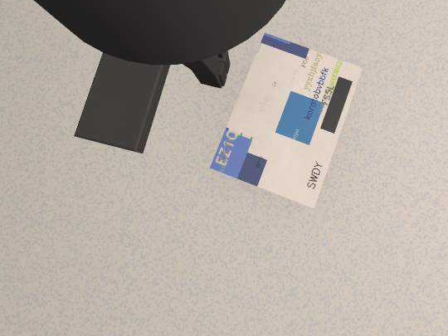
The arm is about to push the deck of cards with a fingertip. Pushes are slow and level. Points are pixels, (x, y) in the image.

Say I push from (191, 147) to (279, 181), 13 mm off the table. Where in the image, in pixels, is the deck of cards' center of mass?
(286, 119)

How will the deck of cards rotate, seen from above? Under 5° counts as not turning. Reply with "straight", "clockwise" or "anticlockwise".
anticlockwise
